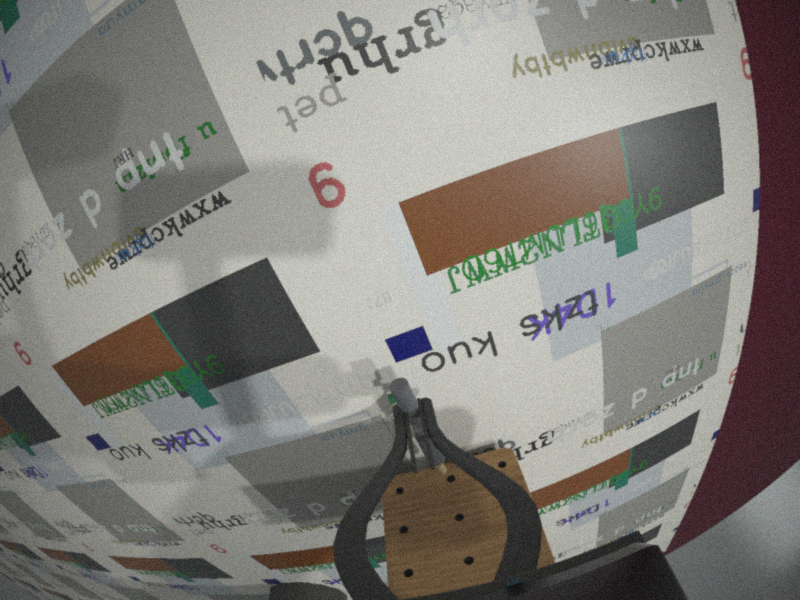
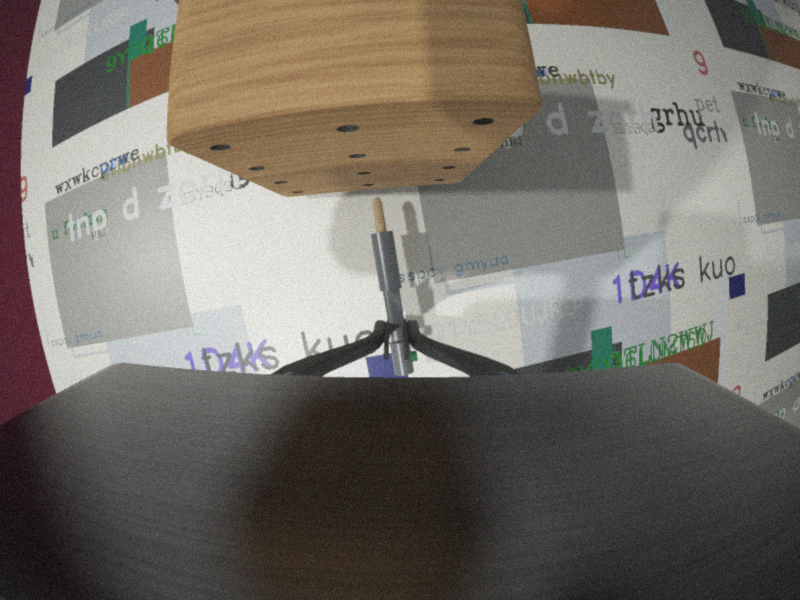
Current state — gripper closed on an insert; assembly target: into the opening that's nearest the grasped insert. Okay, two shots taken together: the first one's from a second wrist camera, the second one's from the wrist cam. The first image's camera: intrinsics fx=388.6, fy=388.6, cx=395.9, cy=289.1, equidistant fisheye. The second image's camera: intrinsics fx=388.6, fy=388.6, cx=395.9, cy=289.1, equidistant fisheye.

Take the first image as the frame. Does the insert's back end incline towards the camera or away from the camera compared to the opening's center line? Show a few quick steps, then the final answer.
Leading end at [443, 472]
50 mm back along its center line: [412, 412]
If it were straight, that would be at [421, 406]
The difference has a component of 3.0 px towards the camera
At about 1.67 px/mm, that's 3.0 / 1.67 = 1.8 mm
Its back end leans asin(1.8 / 50) = 2° that way, so its leading end points away from the camera
Answer: towards
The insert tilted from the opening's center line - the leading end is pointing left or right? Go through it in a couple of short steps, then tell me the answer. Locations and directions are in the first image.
Leading end at [443, 472]
50 mm back along its center line: [412, 412]
If it were straight, that would be at [421, 406]
The difference has a component of 10.4 px left
At about 2.42 px/mm, that's 10.4 / 2.42 = 4.3 mm
Its back end leans asin(4.3 / 50) = 5° that way, so its leading end points right
Answer: right
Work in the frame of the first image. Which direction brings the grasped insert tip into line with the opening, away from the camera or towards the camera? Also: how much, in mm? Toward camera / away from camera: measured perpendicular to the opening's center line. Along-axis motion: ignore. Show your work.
The first image: leading end at [443, 472], opening at [451, 478]
The second image: leading end at [376, 197], opening at [368, 185]
Let g be the gap along the axis, d the offset away from the first image's camera, and s the offset to the right in the first image
s ≈ -2.4 mm
In the first image it looks 4.3 mm out along the axis: 0.56 g + 0.83 d + 0.01 s = 4.3
In the second image it looks 5.0 mm out along the axis: 0.99 g + 0.16 d + 0.02 s = 5.0
Solving: g = 4.8 mm, d = 2.0 mm
Answer: towards, 2.0 mm
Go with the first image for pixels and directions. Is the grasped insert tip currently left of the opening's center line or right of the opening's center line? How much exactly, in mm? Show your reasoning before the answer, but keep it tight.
Leading end at [443, 472], opening at [451, 478]
Gap along the axis ≈ 4.8 mm
Pushed straight in, it lands at [445, 477]
Its miss has a component of 4.8 px left
Scale that way ≈ 1.98 px/mm
Offset = 4.8 / 1.98 = 2.4 mm
Answer: left, 2.4 mm
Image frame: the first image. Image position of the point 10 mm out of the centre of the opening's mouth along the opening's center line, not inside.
[447, 468]
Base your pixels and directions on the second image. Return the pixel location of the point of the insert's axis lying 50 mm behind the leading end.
[397, 328]
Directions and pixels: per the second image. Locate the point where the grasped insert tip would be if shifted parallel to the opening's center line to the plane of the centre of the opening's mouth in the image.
[375, 185]
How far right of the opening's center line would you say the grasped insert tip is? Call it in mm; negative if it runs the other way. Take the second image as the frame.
2.6
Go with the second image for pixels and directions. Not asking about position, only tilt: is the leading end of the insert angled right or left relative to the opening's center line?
left
